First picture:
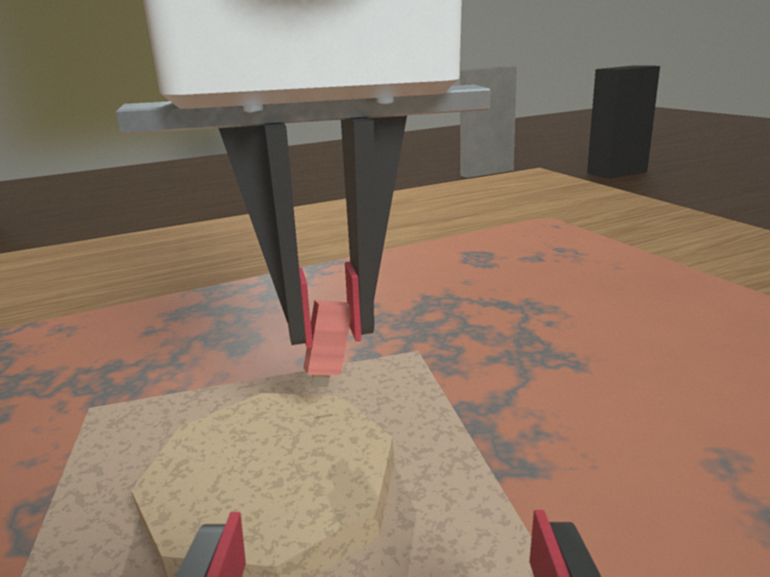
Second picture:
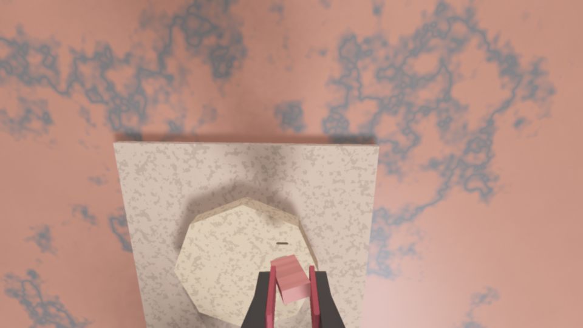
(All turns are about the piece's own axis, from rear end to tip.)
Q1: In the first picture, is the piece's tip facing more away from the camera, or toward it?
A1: away
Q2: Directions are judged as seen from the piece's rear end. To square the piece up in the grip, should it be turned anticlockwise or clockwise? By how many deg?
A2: clockwise, 9°
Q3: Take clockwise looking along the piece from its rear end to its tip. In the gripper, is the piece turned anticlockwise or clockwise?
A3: anticlockwise
